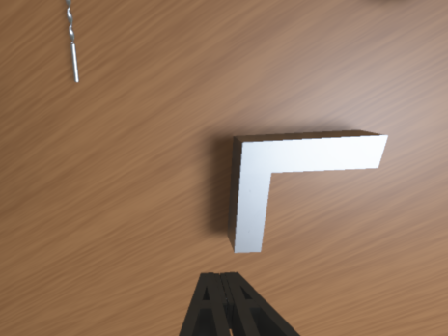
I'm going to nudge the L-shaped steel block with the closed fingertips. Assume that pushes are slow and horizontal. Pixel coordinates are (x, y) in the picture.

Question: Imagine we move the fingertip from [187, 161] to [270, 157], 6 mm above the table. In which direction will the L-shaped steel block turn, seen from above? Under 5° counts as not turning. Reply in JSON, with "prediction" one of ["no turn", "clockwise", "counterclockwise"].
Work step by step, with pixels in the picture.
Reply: In the picture, it goes mostly right.
The center of mass is at [277, 175]. Projected to the push's height, it's at [273, 172].
The push's line passes above the center of mass.
Pushing right, above the center of mass, turns it clockwise.
Answer: {"prediction": "clockwise"}
